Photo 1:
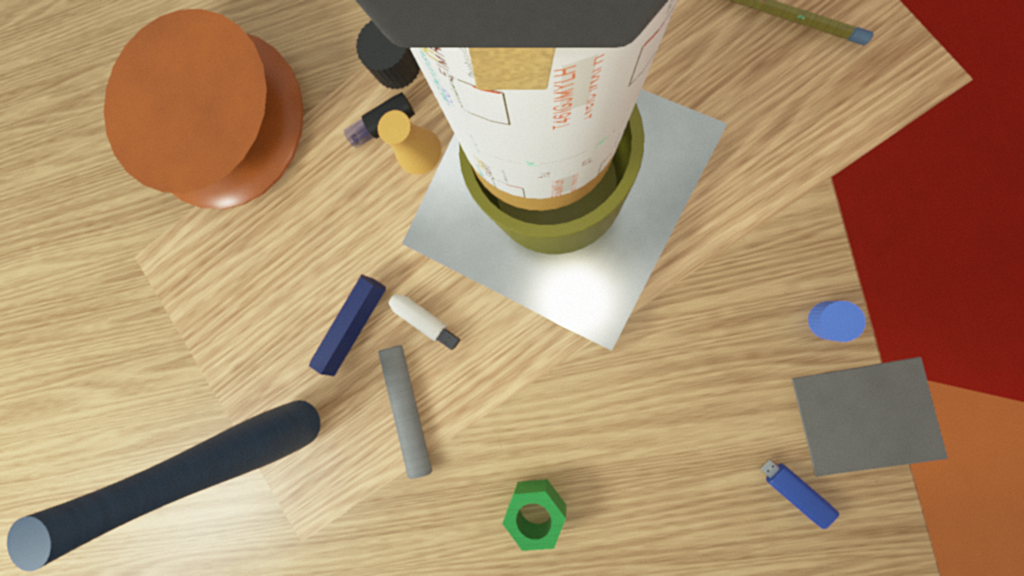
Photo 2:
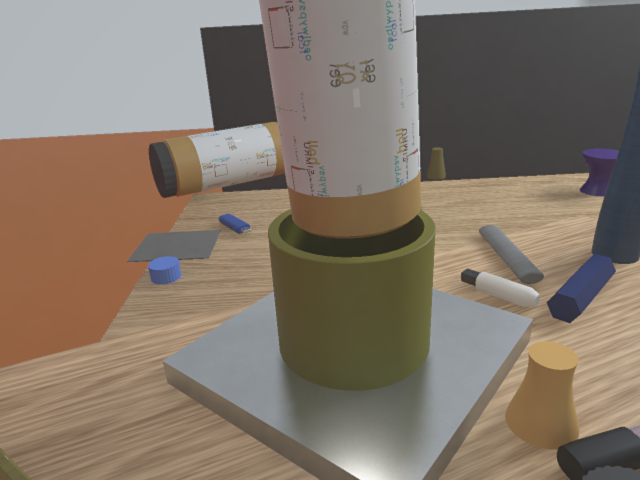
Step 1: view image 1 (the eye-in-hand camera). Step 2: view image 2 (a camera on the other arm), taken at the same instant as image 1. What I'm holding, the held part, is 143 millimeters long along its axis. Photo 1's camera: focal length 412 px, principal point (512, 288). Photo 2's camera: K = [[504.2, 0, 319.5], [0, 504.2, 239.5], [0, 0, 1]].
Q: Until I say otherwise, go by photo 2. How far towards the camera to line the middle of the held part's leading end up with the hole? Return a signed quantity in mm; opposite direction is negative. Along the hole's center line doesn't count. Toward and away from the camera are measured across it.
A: -0.3
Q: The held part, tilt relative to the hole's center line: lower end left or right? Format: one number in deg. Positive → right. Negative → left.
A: 4
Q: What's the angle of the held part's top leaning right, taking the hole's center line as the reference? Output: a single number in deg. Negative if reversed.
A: -4
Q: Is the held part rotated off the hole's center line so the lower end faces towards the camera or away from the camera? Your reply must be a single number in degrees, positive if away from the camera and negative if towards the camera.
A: 1
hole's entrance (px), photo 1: (548, 144)
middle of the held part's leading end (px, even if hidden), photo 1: (540, 139)
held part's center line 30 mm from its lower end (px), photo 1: (539, 102)
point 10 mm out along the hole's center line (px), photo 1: (546, 135)
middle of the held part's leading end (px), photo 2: (356, 212)
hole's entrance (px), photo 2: (350, 224)
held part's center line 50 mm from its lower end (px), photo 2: (346, 105)
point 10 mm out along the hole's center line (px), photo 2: (350, 205)
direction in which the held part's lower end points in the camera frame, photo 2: [0.12, 0.90, 0.43]
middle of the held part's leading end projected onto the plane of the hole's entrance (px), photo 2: (356, 224)
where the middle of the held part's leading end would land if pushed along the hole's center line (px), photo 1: (542, 145)
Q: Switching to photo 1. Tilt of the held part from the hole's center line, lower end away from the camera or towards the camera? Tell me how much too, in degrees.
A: towards, 1°
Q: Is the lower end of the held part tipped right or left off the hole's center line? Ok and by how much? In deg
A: left, 4°
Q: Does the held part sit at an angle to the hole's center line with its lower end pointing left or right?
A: left
